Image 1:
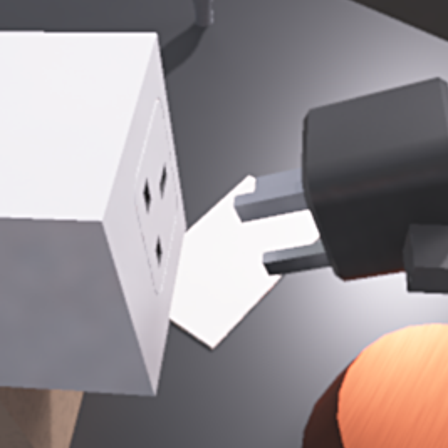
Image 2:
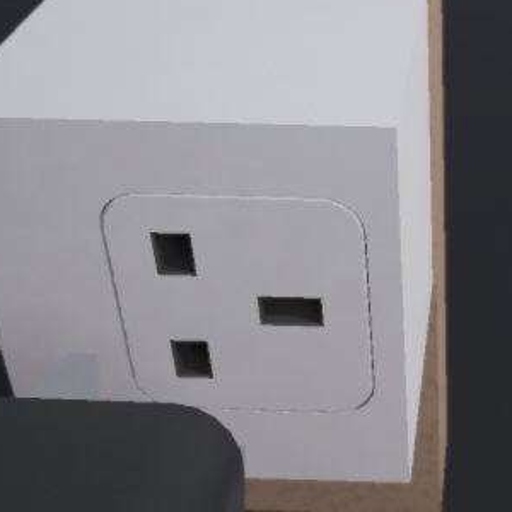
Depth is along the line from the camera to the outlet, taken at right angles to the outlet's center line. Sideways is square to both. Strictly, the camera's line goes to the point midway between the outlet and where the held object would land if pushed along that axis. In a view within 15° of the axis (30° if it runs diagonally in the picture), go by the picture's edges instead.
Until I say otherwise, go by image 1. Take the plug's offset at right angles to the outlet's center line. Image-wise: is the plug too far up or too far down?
Too far down

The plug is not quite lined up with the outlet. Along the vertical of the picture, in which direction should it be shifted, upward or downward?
Upward

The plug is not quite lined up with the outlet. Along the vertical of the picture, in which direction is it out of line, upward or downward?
Downward

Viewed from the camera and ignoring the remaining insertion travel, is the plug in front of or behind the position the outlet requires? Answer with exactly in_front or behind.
in_front

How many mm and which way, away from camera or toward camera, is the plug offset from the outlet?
3.5 mm toward the camera.

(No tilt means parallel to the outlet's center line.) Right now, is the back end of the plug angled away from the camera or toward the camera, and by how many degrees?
Toward the camera, 13 degrees

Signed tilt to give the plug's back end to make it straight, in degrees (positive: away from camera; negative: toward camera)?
+13°

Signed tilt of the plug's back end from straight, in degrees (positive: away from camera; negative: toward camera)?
-13°

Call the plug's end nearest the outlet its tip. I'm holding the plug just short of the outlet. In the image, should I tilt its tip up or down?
Up

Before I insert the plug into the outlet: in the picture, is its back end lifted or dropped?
Lifted

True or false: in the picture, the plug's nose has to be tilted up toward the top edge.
True
